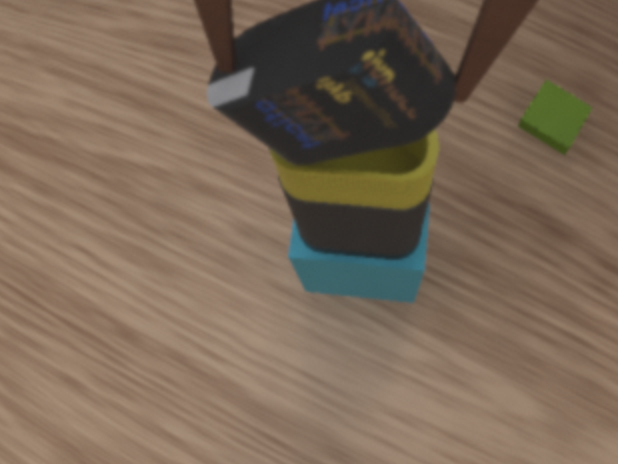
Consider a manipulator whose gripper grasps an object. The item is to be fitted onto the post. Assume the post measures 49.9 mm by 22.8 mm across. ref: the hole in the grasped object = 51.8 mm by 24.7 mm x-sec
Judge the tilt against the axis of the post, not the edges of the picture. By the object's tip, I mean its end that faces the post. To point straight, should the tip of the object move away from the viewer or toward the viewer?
away
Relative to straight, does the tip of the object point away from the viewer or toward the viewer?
toward
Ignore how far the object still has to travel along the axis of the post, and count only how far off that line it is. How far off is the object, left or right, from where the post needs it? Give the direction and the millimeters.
2.9 mm right
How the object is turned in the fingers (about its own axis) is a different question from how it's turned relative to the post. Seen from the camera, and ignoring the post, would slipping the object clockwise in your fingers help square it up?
No
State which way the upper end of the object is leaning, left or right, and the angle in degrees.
Left, 30 degrees
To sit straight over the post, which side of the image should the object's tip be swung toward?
Left
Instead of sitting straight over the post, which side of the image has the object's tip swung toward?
Right
